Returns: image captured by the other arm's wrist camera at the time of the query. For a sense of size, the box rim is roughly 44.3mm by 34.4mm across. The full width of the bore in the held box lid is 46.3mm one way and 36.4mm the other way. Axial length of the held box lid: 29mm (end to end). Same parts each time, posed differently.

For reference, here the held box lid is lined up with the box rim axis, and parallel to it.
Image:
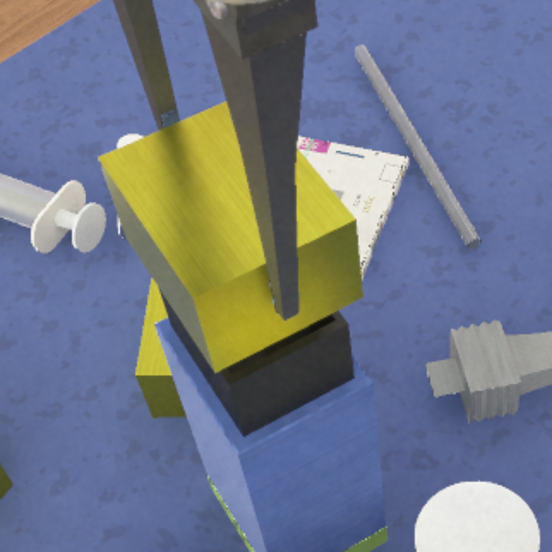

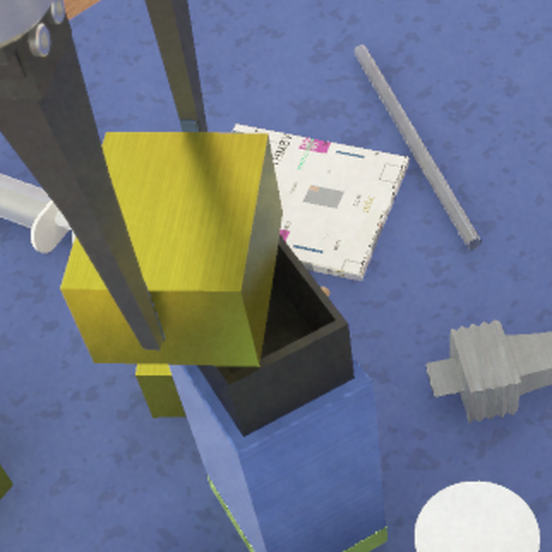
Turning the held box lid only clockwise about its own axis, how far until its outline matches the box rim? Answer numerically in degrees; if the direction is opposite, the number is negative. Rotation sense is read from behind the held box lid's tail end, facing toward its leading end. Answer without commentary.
-35
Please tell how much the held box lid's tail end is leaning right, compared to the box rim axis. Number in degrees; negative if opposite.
0
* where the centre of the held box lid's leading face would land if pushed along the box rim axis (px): (196, 298)

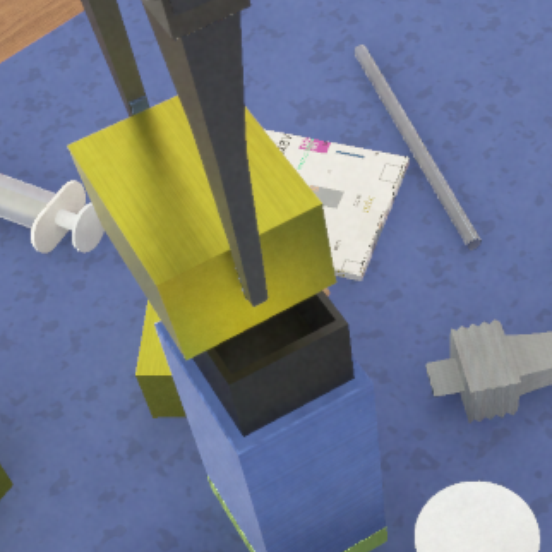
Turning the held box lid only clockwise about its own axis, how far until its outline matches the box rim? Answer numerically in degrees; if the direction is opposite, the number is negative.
-1
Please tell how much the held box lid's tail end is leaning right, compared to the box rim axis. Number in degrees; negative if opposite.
-2
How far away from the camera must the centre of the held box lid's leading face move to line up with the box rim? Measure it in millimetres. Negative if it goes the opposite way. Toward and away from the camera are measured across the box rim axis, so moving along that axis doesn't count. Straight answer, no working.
-3.3
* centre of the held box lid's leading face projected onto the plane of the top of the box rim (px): (225, 291)

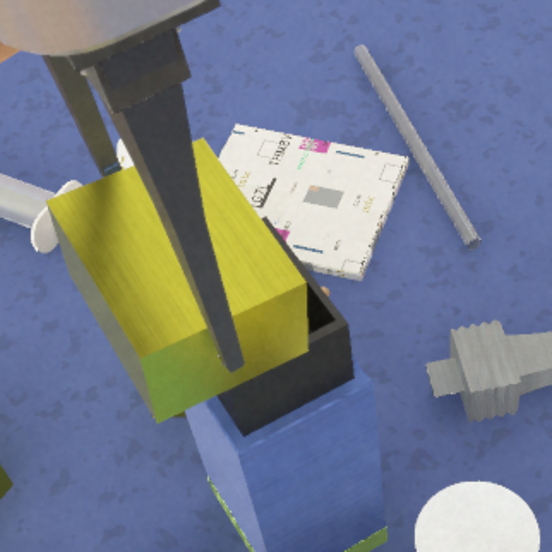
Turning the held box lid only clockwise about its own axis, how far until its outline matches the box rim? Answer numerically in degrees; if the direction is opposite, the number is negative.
0
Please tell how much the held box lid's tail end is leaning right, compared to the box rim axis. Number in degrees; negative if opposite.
4
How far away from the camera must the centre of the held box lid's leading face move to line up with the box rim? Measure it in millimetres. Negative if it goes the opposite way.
5.3
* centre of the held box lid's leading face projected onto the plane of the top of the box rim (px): (191, 326)

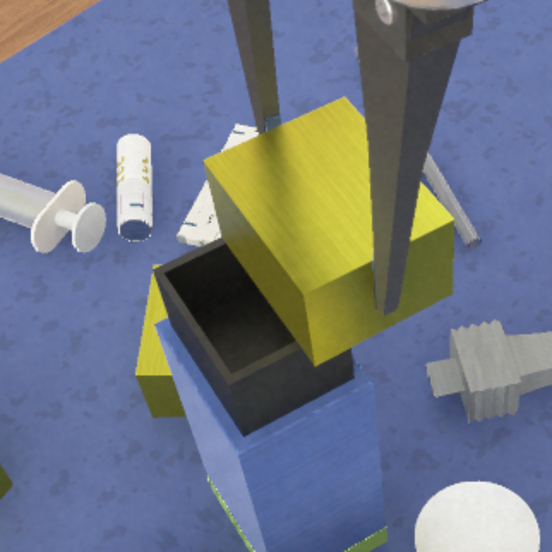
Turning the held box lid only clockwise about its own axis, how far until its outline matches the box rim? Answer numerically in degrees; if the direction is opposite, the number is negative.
0
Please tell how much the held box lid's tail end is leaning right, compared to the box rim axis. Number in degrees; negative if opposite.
0
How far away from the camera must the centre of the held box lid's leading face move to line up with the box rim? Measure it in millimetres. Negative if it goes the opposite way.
-4.1
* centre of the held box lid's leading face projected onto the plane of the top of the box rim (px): (335, 269)

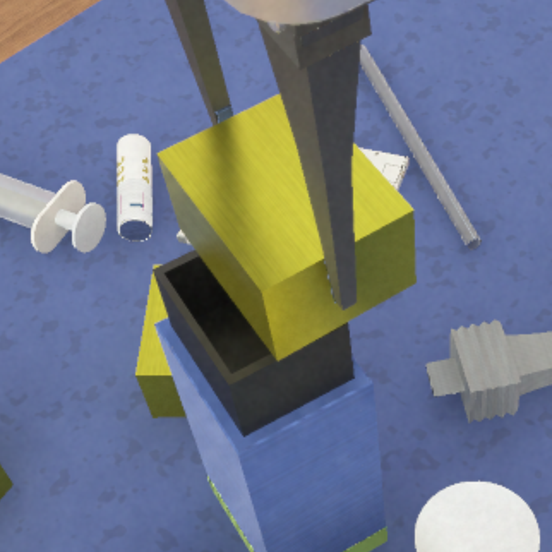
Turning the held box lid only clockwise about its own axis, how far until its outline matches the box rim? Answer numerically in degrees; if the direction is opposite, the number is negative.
2
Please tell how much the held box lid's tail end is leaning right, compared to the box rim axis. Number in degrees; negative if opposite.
-1
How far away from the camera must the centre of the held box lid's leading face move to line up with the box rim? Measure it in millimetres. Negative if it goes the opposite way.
-4.6
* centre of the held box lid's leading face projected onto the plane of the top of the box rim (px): (298, 273)

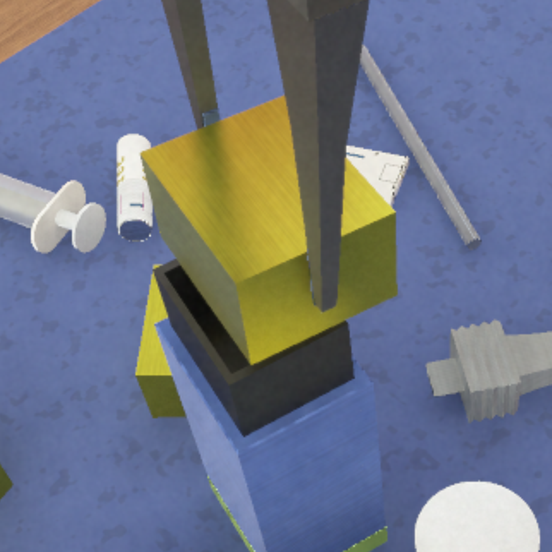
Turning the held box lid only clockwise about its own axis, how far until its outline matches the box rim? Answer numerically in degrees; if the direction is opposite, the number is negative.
0
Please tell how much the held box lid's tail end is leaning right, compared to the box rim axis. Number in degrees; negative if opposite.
2
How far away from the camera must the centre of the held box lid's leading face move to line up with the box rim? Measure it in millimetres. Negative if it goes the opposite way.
-0.4
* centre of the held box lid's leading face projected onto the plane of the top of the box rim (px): (280, 288)

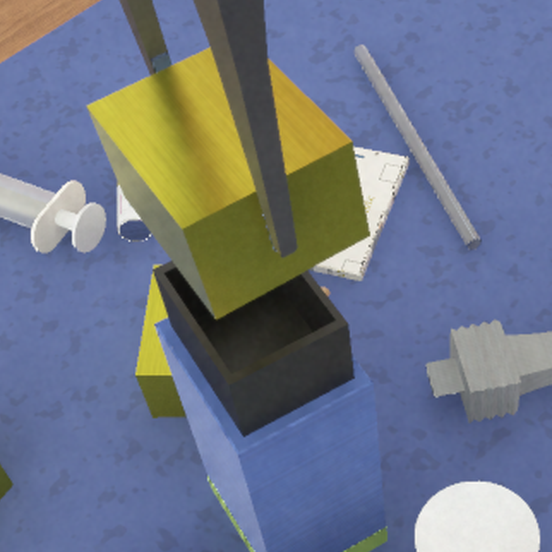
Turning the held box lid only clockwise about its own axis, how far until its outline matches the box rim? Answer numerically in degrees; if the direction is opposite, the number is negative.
1
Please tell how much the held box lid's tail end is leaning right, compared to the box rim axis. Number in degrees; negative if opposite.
-4
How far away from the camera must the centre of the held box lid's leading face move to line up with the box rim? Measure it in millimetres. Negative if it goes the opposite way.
-1.1
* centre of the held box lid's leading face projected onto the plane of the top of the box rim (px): (259, 290)
